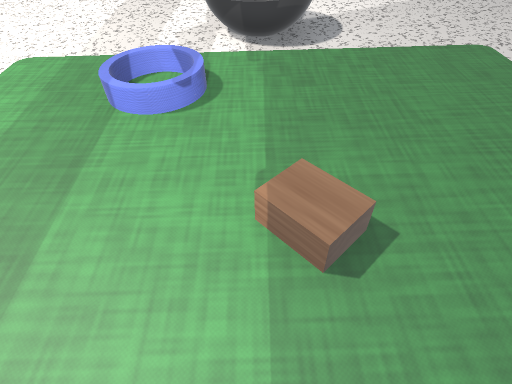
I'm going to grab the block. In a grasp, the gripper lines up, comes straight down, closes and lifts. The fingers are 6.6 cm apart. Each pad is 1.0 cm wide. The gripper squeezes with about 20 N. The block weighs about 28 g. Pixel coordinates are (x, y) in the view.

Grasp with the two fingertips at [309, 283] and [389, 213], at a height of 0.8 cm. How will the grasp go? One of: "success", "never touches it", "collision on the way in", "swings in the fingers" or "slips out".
success
